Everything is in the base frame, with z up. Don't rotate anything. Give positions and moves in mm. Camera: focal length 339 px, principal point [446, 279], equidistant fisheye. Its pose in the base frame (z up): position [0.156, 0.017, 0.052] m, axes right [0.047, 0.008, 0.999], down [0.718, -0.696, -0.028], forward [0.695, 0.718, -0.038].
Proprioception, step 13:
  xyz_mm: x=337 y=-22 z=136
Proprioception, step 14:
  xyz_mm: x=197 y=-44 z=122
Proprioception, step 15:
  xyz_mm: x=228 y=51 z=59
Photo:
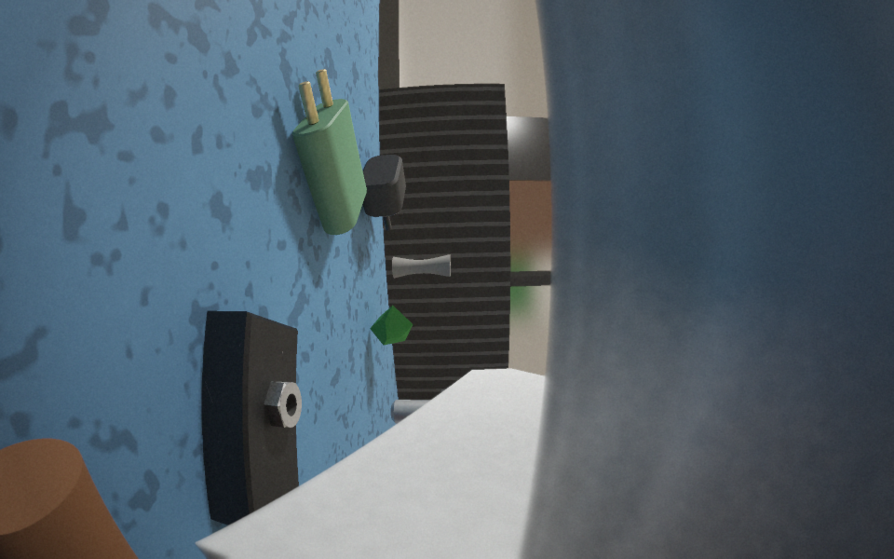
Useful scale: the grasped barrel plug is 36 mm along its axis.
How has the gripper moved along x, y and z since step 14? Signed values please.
x=31 y=95 z=-63
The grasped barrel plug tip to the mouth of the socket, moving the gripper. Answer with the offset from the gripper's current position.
x=2 y=1 z=-26
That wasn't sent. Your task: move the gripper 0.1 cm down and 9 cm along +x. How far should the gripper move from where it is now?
x=90 y=0 z=-1
